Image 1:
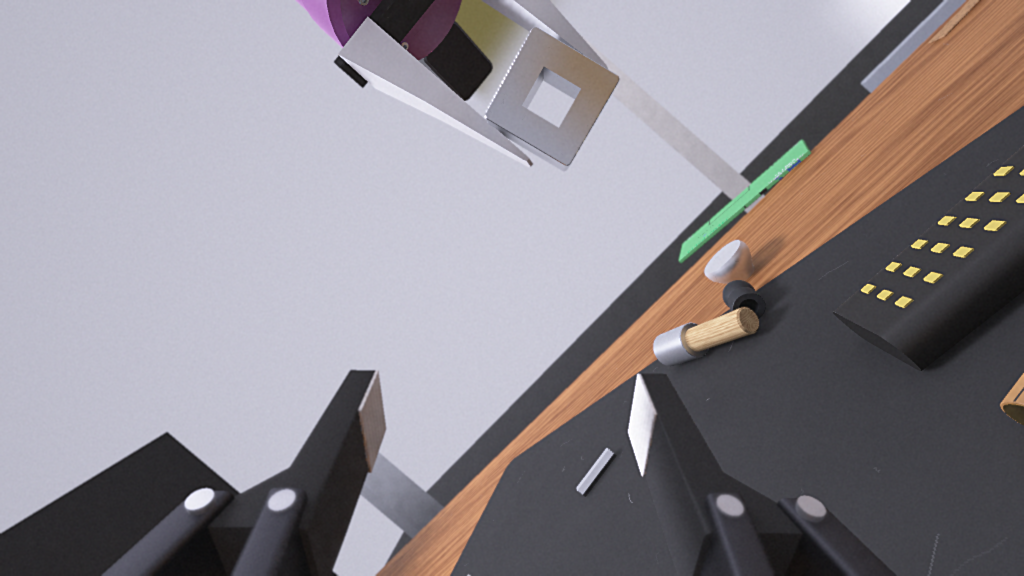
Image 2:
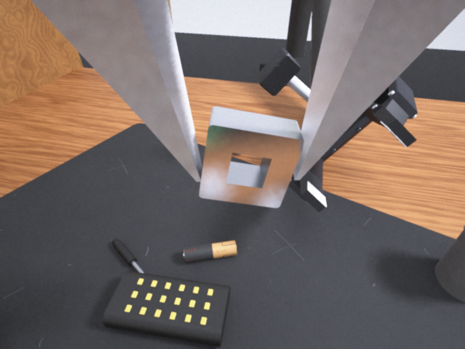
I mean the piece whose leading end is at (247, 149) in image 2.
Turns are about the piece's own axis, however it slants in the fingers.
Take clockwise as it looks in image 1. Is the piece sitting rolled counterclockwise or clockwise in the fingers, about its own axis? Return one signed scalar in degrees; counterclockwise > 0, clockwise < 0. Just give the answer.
12
